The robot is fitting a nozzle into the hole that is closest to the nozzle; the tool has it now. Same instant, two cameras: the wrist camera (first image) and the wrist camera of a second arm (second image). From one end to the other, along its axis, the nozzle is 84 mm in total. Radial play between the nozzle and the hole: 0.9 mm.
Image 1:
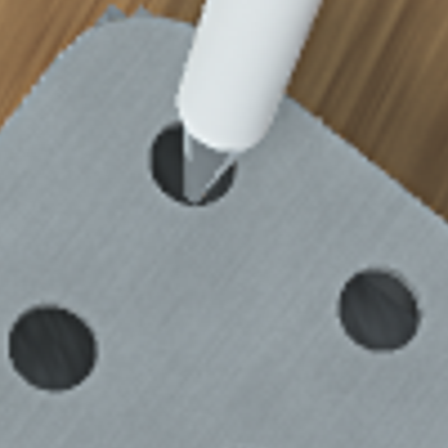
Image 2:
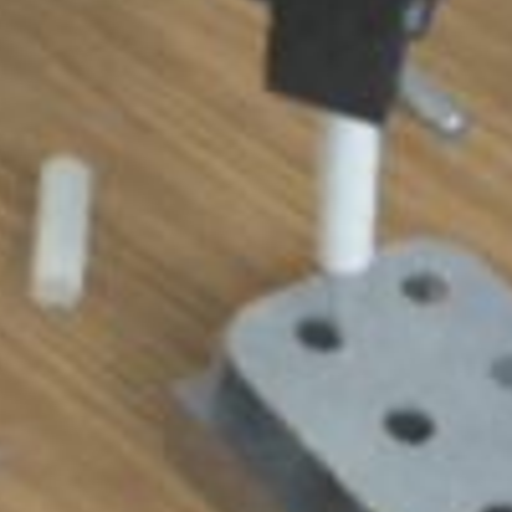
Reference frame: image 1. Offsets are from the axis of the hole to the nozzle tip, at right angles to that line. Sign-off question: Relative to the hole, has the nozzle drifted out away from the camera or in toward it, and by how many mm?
In toward the camera, 4 mm
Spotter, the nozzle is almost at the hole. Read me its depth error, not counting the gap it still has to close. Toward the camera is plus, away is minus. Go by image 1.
+4 mm
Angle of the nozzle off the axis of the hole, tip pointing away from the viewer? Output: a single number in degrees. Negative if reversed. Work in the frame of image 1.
-10
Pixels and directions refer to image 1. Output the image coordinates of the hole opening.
(193, 162)
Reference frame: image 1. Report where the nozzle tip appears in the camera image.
(192, 196)
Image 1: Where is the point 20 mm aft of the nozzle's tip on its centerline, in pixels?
(226, 102)
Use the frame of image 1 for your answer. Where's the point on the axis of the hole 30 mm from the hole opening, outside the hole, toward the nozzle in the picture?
(229, 53)
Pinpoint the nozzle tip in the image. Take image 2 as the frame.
(339, 339)
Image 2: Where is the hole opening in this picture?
(319, 333)
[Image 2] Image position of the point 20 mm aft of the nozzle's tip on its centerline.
(343, 252)
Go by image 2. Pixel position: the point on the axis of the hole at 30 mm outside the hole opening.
(347, 212)
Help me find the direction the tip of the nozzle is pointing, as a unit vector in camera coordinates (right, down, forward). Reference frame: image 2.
[-0.05, 0.73, 0.68]
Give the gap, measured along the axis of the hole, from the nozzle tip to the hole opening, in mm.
0
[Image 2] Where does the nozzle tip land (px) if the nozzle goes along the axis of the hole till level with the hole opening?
(339, 340)
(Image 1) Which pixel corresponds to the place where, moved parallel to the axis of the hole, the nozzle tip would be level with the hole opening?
(192, 197)
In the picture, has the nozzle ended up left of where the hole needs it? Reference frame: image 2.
No
